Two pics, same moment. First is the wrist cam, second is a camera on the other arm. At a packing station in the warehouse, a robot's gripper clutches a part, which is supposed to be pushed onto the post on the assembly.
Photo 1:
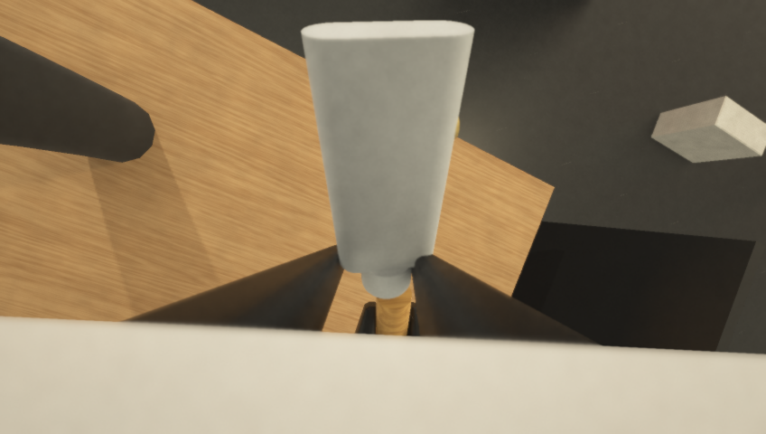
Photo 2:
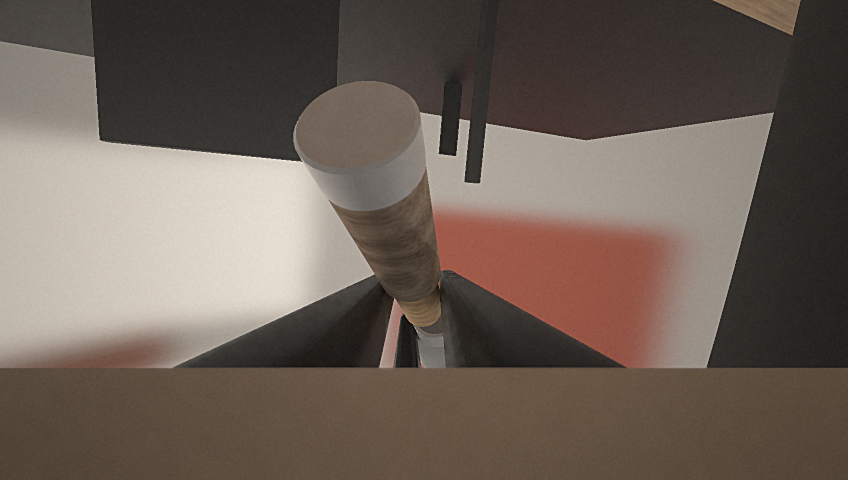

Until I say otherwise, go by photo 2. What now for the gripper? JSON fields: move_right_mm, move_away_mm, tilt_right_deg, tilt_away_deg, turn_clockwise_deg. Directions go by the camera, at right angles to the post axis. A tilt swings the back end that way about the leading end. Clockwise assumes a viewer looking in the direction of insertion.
{"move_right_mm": -3.4, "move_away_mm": 1.1, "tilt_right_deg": 0, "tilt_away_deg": 5, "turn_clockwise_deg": 0}
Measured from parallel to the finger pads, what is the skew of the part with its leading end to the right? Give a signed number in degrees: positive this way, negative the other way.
-1
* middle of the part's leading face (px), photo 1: (386, 277)
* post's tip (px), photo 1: (394, 293)
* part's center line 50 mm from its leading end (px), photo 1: (387, 167)
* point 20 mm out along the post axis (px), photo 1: (396, 260)
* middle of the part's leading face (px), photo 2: (434, 314)
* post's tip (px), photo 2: (423, 307)
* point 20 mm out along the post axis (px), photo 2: (427, 320)
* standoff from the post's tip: 10.7 mm
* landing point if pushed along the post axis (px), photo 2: (432, 307)
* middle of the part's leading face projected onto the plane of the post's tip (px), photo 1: (385, 294)
